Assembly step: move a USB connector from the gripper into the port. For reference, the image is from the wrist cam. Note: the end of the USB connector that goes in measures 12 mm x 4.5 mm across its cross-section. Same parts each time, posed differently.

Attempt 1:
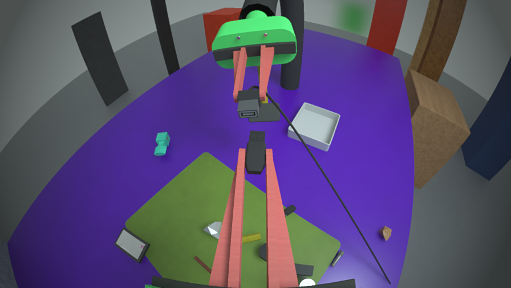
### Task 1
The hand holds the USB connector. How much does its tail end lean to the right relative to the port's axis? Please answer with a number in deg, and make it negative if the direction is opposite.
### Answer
-2

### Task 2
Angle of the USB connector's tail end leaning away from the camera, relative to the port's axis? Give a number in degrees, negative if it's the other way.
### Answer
-2

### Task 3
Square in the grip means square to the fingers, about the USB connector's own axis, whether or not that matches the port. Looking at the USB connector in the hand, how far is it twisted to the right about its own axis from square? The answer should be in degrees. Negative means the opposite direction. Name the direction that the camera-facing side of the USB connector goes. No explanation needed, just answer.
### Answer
0

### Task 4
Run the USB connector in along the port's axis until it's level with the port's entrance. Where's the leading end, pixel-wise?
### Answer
(258, 112)

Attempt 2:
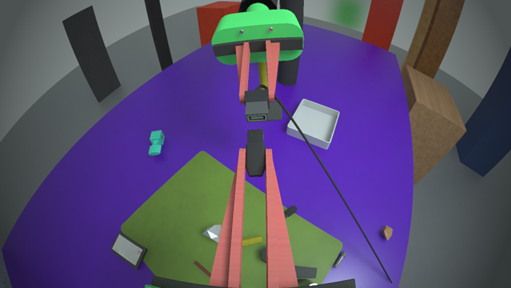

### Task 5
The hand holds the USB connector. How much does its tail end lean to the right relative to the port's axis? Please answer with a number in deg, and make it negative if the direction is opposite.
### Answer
1

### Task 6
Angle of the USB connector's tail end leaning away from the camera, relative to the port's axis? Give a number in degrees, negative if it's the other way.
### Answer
8

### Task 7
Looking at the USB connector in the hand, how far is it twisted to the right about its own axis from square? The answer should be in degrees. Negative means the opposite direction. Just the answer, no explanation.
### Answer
-6

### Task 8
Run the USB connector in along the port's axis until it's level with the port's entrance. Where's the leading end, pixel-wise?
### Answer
(255, 122)

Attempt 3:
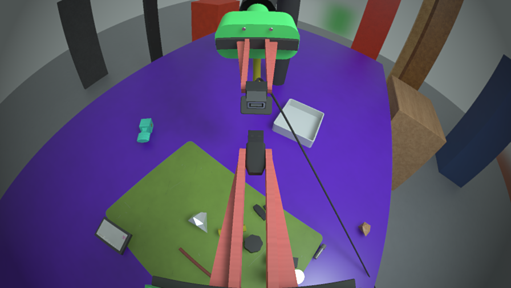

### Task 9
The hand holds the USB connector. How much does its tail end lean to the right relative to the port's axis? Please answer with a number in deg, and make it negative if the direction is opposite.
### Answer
0

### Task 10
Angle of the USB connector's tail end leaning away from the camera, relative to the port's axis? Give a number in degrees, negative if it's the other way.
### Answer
0

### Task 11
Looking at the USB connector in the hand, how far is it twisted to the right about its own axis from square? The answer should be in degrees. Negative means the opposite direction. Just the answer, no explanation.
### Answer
0

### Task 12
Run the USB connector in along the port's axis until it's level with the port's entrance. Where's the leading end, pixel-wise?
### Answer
(256, 105)

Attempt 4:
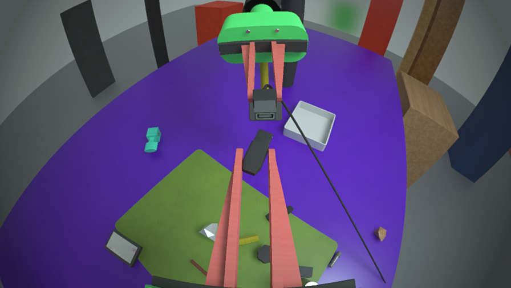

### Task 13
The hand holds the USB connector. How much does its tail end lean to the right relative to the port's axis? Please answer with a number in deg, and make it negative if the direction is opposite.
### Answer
-21

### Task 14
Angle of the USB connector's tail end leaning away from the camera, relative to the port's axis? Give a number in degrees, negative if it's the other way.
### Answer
0

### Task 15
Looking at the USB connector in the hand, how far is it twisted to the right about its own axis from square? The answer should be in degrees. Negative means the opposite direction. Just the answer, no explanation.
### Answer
3

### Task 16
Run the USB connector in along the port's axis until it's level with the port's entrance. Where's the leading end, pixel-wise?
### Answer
(265, 120)

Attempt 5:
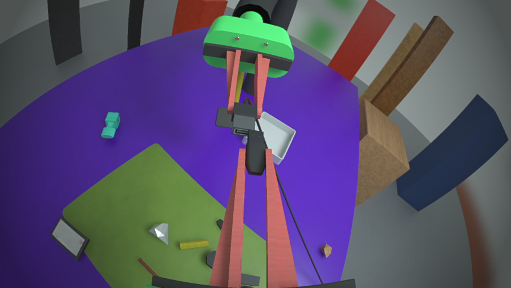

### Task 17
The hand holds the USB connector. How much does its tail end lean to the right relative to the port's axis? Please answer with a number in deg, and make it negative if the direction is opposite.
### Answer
0

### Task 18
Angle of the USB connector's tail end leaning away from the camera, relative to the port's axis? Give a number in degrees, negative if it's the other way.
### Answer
0

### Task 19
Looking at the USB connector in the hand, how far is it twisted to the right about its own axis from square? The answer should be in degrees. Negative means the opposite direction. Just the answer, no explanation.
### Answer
16

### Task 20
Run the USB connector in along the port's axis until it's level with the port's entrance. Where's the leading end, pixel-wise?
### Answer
(255, 131)

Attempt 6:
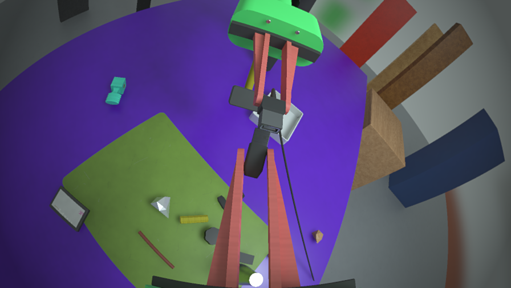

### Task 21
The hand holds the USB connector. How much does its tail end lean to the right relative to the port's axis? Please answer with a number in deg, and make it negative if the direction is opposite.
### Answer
-8

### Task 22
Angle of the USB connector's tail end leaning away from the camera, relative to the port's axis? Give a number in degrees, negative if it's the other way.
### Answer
12

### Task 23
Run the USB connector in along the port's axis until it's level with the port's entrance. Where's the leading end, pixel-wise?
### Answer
(263, 127)
